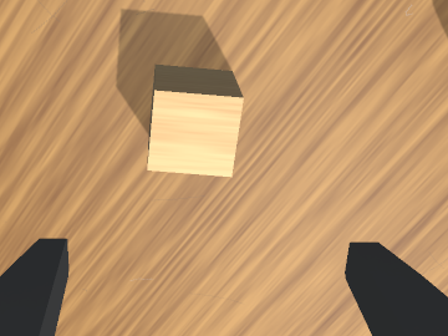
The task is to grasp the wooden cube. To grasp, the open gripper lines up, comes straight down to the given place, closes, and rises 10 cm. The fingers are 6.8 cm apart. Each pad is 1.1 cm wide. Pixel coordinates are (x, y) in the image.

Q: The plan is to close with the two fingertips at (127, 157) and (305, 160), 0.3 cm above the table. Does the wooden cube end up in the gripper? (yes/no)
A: no
